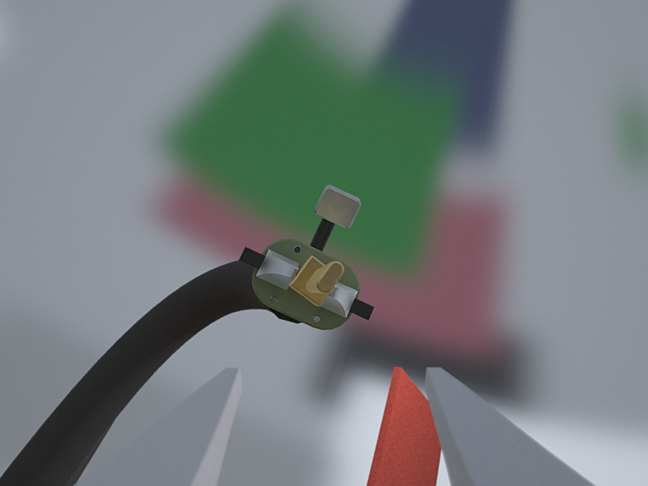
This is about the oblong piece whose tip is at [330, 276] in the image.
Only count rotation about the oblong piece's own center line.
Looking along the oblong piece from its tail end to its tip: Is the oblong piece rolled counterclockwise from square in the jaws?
Yes
